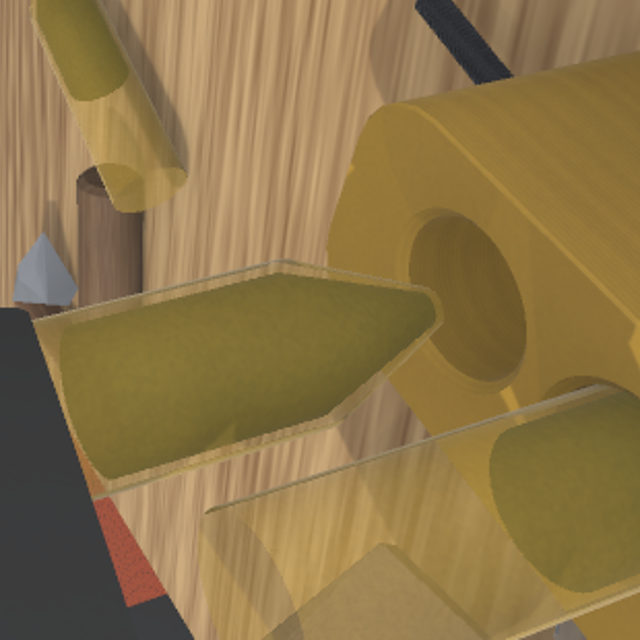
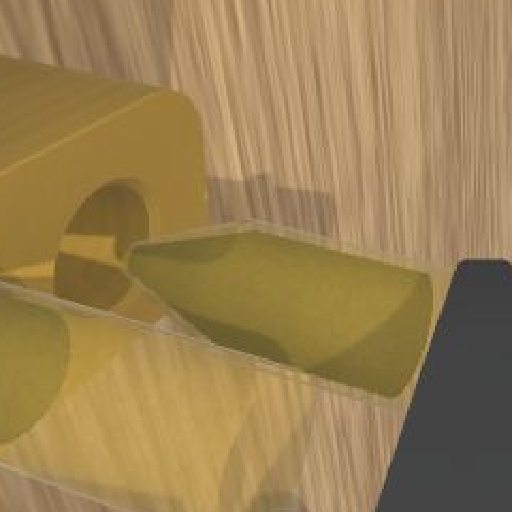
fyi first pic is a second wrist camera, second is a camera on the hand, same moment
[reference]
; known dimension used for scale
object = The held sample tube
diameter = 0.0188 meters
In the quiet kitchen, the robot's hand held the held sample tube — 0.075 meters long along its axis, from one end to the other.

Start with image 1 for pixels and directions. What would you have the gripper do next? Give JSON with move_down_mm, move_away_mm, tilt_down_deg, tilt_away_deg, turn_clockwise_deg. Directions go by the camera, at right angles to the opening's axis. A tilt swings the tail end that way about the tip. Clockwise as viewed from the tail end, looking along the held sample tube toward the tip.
{"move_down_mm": 0.0, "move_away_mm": 0.0, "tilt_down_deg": 0, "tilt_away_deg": 0, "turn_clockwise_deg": 0}
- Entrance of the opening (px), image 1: (455, 300)
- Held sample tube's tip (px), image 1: (430, 307)
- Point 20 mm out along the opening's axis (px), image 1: (305, 342)
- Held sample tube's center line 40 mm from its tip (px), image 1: (109, 395)
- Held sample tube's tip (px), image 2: (132, 258)
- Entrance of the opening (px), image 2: (111, 253)
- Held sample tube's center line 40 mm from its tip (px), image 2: (392, 330)
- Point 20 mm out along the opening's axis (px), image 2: (233, 286)
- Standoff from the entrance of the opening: 4 mm
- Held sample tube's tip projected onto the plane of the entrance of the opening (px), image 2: (111, 253)
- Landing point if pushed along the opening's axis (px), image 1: (455, 300)
